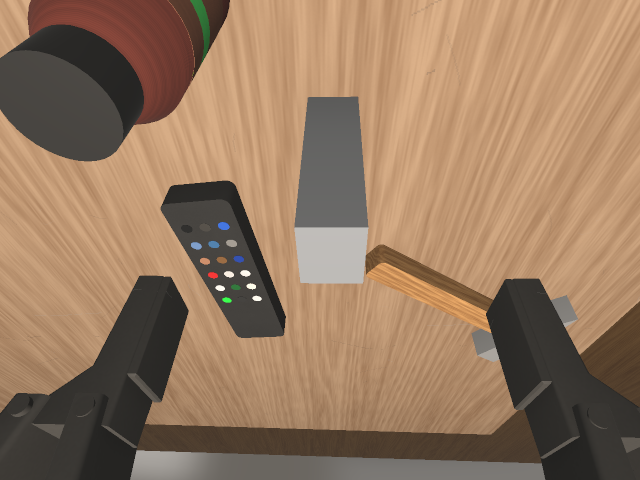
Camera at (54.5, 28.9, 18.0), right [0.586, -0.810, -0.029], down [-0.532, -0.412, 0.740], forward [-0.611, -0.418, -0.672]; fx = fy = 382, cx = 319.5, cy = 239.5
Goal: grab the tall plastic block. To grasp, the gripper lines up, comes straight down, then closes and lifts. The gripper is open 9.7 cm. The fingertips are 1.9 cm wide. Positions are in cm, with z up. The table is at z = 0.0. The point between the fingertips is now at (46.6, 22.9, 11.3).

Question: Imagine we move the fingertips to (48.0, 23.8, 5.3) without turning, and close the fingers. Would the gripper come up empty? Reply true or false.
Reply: true
